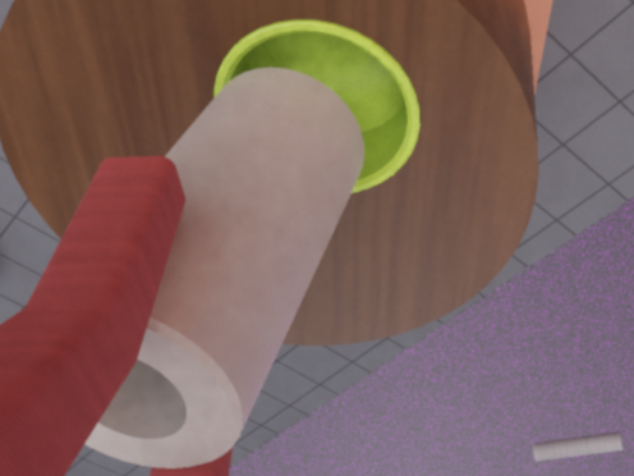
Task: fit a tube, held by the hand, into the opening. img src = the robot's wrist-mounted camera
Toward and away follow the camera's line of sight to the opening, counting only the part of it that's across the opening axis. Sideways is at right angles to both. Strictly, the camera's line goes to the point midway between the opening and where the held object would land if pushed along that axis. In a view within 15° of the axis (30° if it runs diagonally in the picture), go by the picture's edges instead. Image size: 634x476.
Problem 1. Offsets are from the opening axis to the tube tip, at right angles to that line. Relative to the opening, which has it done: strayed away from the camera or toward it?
away
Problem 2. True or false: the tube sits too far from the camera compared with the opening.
True
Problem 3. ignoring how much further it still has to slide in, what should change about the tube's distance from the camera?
make it closer
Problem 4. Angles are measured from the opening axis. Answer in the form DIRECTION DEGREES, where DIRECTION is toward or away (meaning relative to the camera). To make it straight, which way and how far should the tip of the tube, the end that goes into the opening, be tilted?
toward 3
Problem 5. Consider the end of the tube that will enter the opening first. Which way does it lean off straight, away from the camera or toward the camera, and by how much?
Away from the camera, 3°
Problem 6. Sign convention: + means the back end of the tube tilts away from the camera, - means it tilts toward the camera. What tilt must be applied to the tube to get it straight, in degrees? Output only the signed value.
+3
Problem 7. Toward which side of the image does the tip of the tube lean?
Right
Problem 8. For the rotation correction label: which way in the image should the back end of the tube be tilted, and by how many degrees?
Right, 8°
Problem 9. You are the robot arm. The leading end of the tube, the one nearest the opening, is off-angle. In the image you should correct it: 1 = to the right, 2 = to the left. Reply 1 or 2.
2
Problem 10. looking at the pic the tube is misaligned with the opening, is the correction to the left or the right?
to the right
